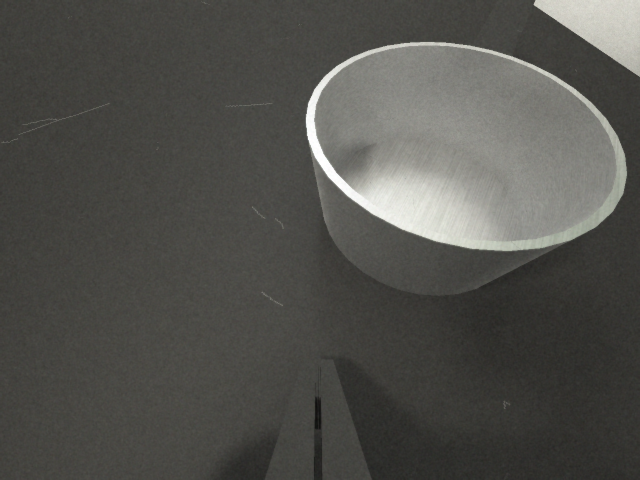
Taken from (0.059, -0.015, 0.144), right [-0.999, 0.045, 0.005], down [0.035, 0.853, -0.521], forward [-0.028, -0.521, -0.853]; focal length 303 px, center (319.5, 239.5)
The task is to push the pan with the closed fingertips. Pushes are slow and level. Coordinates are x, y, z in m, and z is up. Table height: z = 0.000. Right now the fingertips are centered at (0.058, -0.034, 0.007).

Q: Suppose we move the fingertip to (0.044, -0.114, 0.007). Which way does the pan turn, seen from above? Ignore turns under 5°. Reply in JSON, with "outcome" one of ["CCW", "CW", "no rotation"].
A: {"outcome": "CW"}

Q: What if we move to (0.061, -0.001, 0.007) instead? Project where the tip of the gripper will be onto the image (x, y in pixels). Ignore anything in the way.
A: (312, 470)

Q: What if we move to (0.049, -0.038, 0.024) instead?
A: (340, 353)

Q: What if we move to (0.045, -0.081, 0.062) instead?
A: (348, 199)
